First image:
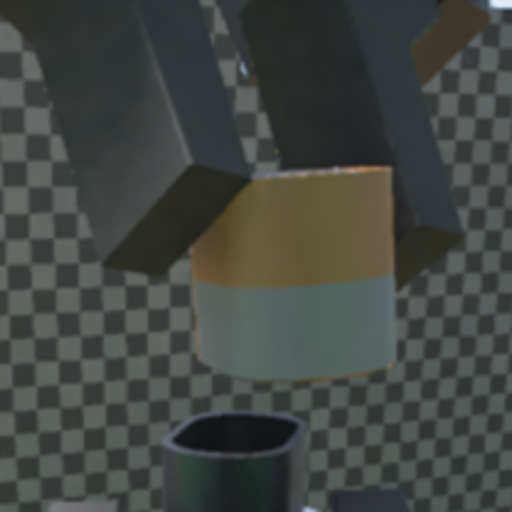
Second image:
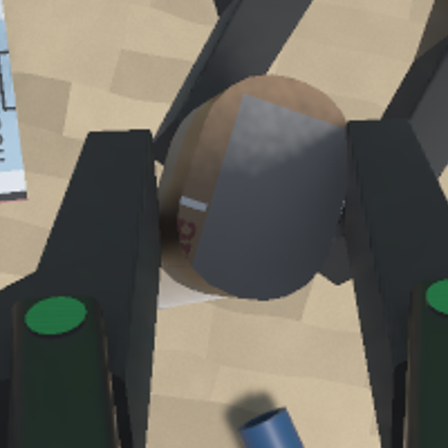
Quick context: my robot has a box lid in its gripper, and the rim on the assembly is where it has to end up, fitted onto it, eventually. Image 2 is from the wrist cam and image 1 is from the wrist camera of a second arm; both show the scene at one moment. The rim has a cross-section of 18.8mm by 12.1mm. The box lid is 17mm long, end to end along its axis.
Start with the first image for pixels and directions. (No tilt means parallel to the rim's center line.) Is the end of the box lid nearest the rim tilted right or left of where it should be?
right
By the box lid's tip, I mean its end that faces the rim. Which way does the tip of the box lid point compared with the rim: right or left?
Right
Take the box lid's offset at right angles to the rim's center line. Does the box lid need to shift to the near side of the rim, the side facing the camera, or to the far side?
near
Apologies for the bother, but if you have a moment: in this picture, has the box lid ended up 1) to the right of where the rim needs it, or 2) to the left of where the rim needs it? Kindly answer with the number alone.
1
